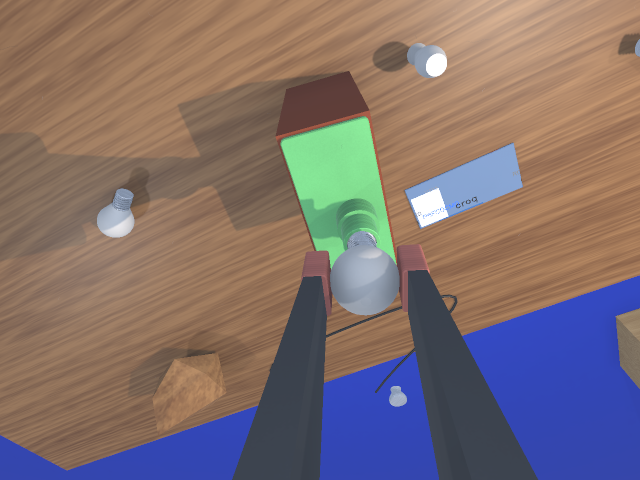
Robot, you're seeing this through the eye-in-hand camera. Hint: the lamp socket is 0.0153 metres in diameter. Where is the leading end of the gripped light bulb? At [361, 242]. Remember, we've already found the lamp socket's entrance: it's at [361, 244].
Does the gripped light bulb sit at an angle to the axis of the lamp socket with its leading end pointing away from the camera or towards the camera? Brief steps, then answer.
If it were straight, the gripped light bulb would be seen about 35° from end-on
It's seen about 30° from end-on
Its back end leans 35 - 30 = 5° towards the camera, so its leading end points away from the camera
=> Away

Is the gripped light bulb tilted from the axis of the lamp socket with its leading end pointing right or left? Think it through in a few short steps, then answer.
Leading end at [361, 242]
30 mm back along its center line: [364, 278]
If it were straight, that would be at [370, 281]
The difference has a component of 5.0 px left
At about 2.36 px/mm, that's 5.0 / 2.36 = 2.1 mm
Its back end leans asin(2.1 / 30) = 4° that way, so its leading end points right
=> Right

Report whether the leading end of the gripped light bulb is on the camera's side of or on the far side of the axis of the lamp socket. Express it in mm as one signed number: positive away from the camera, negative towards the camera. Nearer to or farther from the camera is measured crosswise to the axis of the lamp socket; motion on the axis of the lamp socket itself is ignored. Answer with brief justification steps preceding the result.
Leading end at [361, 242], lamp socket at [361, 244]
Gap along the axis ≈ 5.8 mm
Pushed straight in, it lands at [360, 236]
Its miss has a component of 8.0 px towards the camera
Scale that way ≈ 1.62 px/mm
Offset = 8.0 / 1.62 = 4.9 mm
=> -4.9

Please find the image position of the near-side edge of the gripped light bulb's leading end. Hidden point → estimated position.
[359, 230]

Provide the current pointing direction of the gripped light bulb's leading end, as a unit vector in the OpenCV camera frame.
[0.06, -0.49, 0.87]

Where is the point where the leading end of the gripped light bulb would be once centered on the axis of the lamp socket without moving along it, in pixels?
[363, 250]
